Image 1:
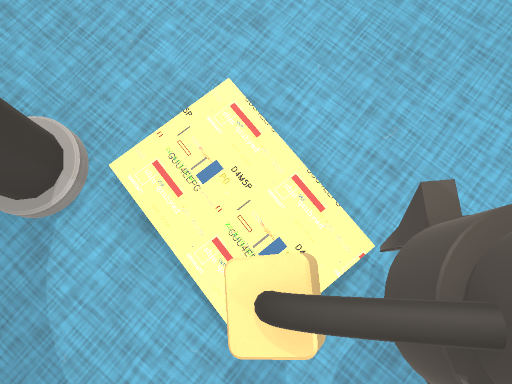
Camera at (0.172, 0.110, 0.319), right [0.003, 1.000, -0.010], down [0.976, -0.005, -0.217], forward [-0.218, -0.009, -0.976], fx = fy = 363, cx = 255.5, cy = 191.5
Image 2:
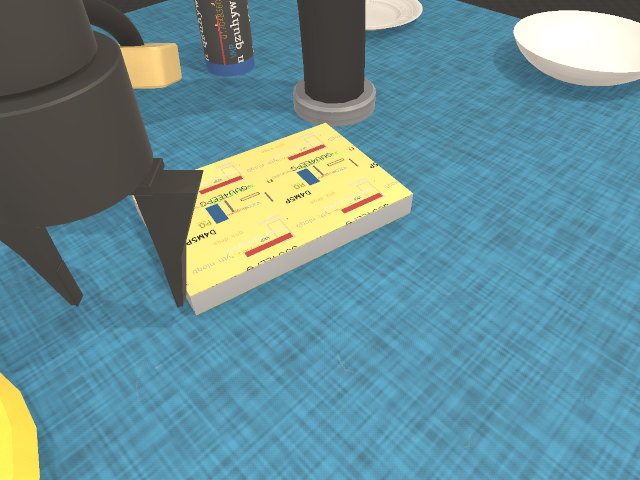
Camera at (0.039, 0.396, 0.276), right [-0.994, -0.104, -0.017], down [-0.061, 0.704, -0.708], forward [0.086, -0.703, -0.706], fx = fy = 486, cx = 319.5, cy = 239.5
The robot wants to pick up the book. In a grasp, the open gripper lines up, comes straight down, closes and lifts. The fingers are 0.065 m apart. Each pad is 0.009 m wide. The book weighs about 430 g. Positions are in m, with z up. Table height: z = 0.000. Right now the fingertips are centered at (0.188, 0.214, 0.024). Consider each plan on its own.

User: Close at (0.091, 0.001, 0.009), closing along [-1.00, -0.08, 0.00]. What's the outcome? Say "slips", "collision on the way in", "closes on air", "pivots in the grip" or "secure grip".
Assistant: slips

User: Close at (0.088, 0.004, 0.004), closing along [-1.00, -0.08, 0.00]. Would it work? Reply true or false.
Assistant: false
